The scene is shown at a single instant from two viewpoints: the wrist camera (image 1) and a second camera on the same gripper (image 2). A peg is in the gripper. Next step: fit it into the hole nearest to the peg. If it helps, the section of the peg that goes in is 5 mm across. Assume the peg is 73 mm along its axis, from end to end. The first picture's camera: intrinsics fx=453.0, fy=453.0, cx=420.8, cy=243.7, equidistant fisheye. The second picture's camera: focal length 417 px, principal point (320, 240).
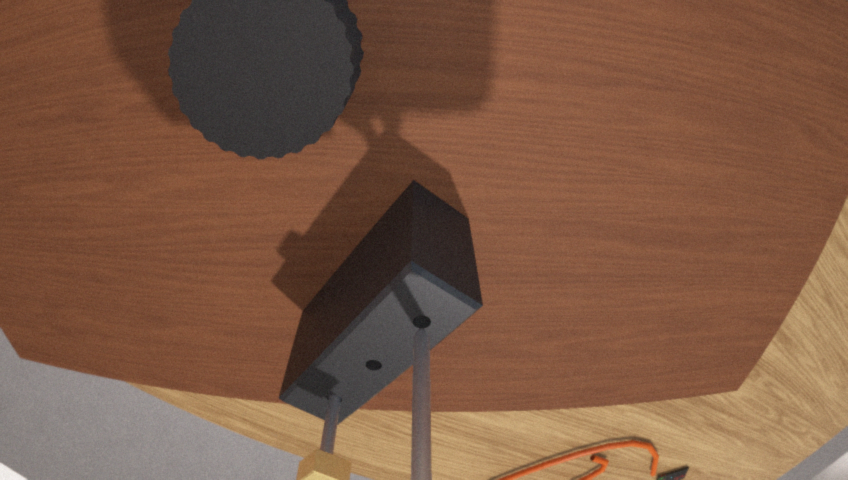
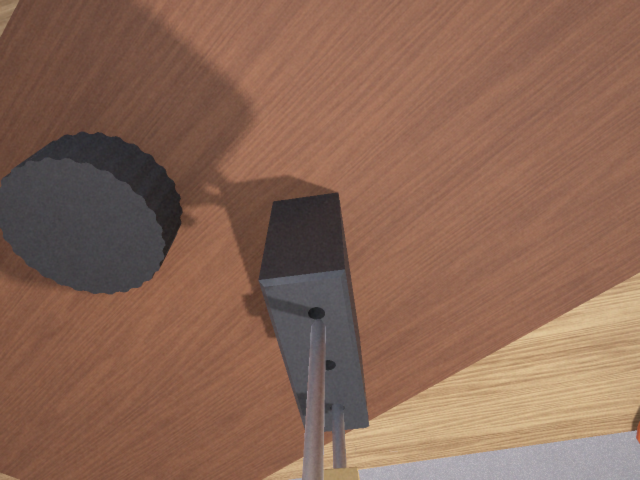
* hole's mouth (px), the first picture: (421, 322)
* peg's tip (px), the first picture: (421, 331)
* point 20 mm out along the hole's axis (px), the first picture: (421, 369)
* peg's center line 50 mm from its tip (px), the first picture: (421, 470)
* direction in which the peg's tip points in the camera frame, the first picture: [0.00, -0.53, 0.85]
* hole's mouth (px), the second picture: (316, 313)
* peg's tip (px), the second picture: (318, 321)
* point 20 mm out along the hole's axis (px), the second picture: (316, 359)
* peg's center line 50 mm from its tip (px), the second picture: (313, 468)
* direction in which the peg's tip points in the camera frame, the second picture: [0.02, -0.54, 0.84]
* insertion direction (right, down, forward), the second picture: [0.00, -0.56, 0.83]
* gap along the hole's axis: 2.9 mm
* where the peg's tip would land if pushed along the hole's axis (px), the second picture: (318, 315)
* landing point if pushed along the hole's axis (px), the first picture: (421, 324)

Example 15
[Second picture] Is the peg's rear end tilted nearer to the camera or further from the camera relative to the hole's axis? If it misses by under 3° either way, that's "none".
none

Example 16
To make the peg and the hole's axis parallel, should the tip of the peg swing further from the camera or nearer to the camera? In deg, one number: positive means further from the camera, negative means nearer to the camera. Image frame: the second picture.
-1

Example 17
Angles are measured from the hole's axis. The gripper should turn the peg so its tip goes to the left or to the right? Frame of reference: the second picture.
So the tip goes to the left.

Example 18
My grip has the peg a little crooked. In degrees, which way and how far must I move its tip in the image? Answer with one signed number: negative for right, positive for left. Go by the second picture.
2°

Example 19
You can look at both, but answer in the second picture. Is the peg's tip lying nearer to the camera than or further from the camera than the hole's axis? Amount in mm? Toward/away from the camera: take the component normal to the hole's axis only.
further, 0.8 mm

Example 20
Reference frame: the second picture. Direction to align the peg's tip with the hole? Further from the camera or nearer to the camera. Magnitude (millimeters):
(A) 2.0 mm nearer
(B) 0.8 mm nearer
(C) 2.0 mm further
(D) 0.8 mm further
B

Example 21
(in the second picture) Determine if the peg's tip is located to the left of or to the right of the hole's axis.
right

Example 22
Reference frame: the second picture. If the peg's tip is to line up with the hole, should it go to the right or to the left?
left

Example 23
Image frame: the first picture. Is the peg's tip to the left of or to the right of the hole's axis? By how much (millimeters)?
left, 0.1 mm

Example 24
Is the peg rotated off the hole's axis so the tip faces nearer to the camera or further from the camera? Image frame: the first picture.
further

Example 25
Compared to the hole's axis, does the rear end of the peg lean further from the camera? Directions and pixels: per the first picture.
no
